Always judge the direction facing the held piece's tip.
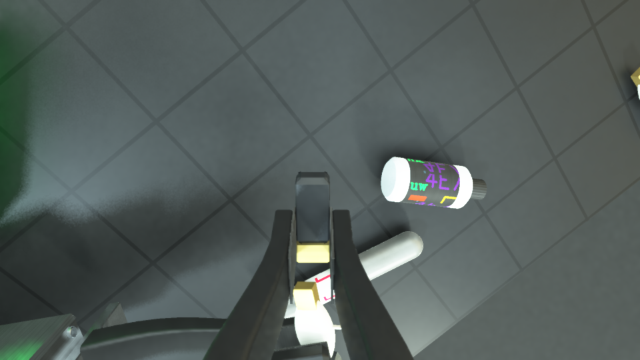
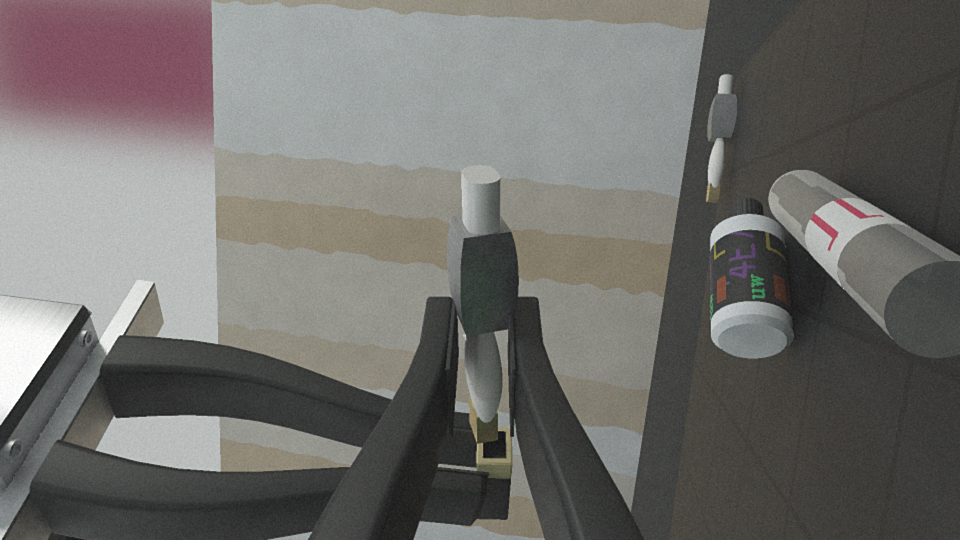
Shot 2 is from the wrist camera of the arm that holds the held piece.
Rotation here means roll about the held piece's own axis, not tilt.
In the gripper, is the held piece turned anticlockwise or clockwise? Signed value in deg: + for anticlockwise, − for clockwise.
-16

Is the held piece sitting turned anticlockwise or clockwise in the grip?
Clockwise
